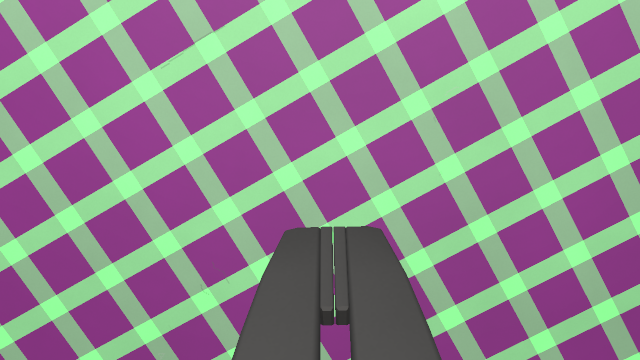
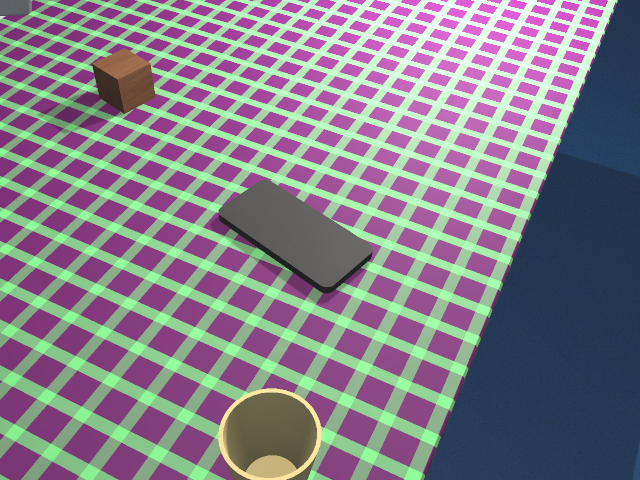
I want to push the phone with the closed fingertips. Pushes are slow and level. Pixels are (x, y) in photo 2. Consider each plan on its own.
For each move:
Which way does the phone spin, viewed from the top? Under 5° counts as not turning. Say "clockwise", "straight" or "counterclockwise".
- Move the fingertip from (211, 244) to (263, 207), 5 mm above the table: clockwise
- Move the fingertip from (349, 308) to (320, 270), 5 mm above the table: straight
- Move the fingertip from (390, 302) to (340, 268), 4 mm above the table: straight
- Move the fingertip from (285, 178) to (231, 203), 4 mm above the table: counterclockwise
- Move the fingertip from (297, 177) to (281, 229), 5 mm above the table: counterclockwise
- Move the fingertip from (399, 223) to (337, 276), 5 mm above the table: clockwise
